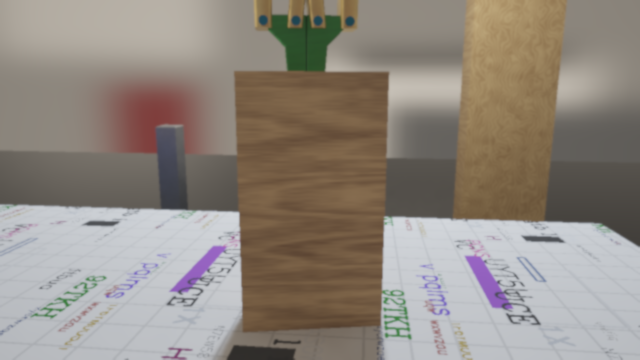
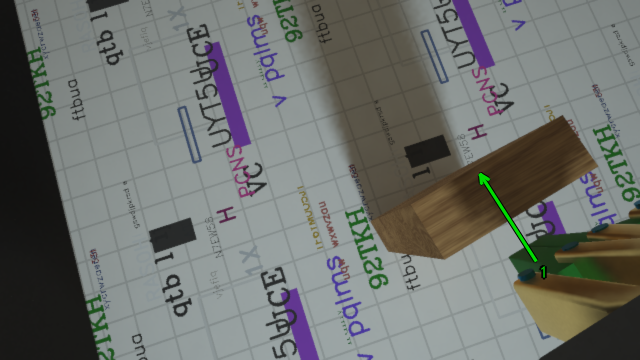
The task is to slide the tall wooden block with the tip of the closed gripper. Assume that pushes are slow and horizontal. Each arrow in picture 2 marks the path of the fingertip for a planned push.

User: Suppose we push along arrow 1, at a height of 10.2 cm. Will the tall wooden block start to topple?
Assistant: Yes.
